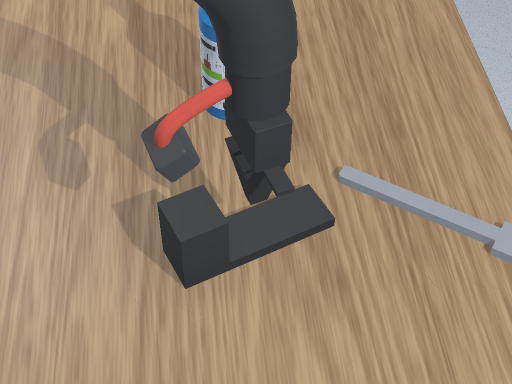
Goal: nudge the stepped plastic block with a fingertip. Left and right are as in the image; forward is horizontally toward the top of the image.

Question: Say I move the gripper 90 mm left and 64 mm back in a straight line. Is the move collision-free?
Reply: No.
